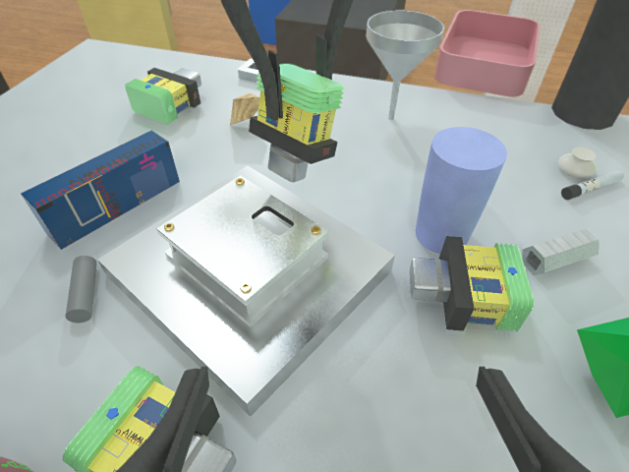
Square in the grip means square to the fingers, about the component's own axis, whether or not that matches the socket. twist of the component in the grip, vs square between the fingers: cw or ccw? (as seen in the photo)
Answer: ccw

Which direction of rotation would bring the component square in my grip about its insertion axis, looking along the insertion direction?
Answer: Clockwise

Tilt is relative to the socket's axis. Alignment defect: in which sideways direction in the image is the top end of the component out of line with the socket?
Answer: Right

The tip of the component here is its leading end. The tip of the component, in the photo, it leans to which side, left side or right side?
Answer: left

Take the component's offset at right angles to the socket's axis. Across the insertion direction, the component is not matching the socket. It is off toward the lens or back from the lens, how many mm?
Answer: Back from the lens, 38.2 mm.

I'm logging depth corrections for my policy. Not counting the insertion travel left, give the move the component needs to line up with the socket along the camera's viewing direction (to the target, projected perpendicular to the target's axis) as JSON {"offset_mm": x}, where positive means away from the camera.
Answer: {"offset_mm": -38.2}

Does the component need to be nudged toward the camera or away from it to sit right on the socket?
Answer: Toward it

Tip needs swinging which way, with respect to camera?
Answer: Away from the camera.

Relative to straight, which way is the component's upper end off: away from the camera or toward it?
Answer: Its upper end is off away from the camera.

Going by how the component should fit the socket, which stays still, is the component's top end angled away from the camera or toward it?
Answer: The top end is angled 13 degrees away from the camera.

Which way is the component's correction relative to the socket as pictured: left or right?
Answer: Left
